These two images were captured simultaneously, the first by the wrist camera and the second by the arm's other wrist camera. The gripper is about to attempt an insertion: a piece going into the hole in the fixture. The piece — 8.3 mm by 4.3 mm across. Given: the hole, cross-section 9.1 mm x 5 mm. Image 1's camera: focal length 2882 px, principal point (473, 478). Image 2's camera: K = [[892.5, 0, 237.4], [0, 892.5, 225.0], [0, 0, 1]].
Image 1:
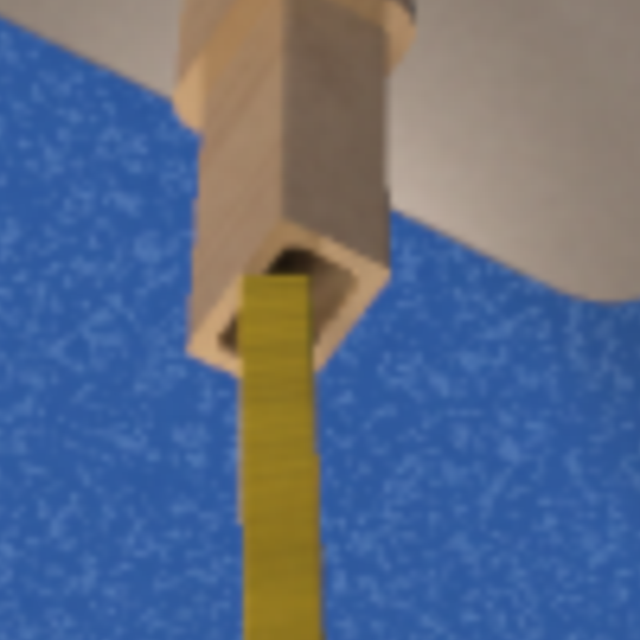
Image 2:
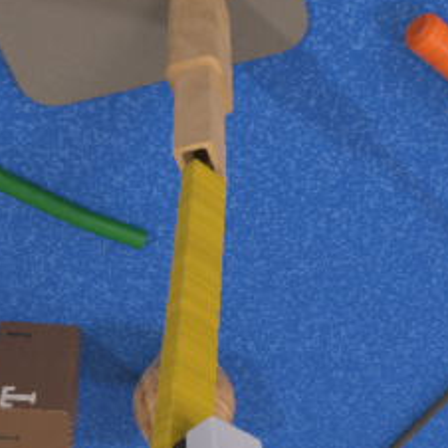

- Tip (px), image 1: (278, 327)
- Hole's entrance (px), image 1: (287, 312)
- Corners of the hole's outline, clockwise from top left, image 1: (289, 244), (361, 278), (286, 377), (215, 345)
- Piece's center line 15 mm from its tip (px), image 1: (281, 500)
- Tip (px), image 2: (204, 176)
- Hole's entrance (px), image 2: (199, 168)
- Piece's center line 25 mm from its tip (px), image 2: (196, 266)
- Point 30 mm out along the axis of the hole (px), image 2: (199, 277)
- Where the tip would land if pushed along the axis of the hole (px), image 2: (204, 168)
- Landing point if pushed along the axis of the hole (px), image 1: (278, 303)

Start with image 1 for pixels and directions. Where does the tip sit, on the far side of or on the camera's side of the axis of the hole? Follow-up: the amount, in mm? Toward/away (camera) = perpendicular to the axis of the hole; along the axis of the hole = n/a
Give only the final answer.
0.6 mm to the camera's side

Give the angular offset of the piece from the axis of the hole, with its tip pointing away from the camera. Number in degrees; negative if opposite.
-3

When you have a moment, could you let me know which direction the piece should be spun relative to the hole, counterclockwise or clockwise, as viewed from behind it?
Clockwise

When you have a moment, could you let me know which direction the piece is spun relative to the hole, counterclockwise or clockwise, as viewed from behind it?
Counterclockwise
